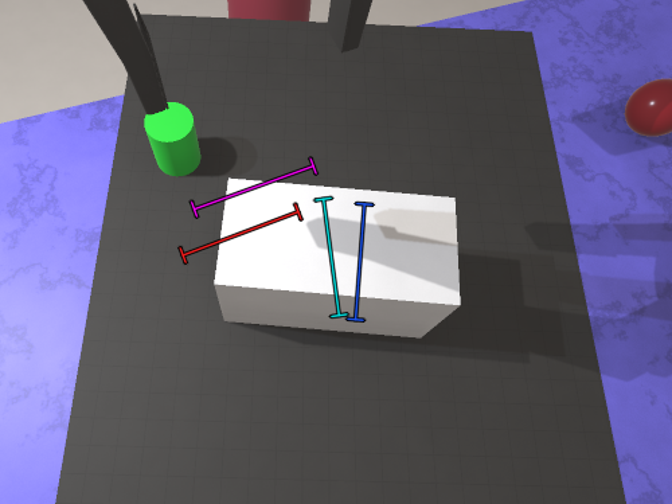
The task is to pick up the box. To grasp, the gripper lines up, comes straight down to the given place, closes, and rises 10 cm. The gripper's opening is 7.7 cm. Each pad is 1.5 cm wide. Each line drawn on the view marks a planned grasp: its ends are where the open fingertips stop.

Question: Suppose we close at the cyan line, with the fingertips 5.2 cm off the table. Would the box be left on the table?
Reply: No.
